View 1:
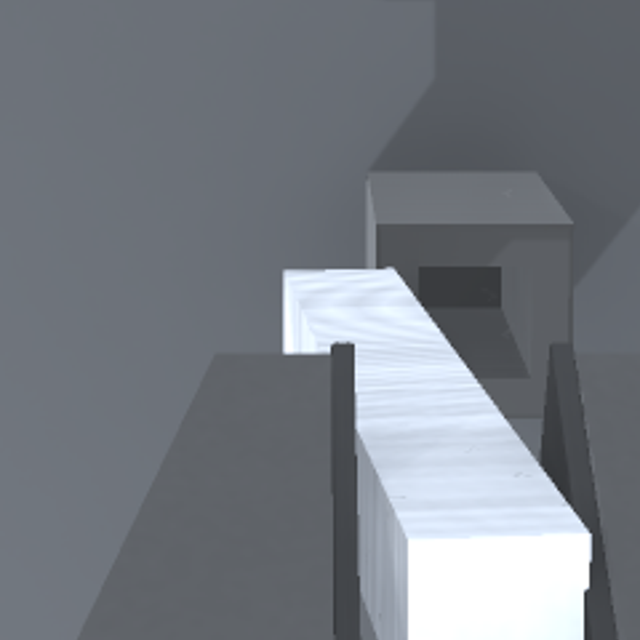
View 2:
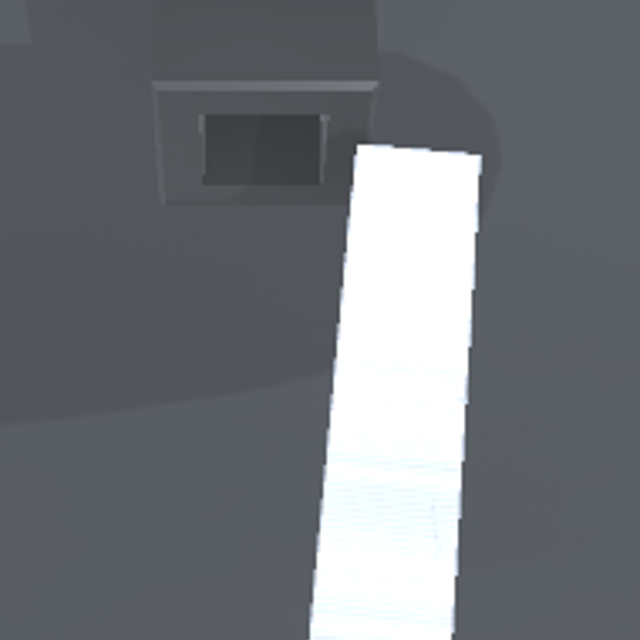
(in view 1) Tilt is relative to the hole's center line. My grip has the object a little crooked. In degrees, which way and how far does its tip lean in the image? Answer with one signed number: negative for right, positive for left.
6°
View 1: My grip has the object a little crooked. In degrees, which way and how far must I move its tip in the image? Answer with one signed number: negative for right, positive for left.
-6°
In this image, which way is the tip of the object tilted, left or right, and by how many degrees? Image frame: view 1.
Left, 6 degrees
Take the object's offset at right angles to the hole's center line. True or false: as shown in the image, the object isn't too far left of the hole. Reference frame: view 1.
False
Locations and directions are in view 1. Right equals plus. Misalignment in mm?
-10 mm
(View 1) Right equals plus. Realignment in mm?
10 mm
